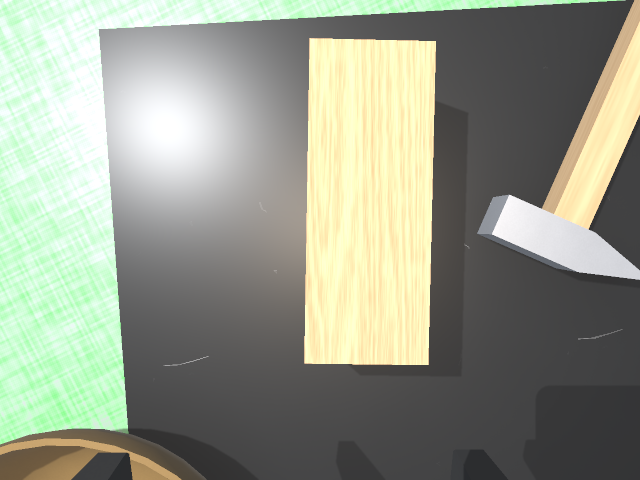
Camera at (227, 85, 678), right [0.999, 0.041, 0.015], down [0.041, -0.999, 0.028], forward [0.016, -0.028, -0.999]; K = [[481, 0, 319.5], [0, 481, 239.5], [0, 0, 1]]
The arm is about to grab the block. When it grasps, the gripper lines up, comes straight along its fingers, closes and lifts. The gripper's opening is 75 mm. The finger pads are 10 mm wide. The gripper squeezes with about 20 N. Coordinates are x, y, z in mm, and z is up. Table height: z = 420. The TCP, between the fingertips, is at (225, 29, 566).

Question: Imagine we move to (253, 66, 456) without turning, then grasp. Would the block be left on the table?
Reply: No

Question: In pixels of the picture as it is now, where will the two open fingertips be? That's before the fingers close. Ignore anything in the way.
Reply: (285, 270) and (448, 270)

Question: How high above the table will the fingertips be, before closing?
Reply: 36 mm
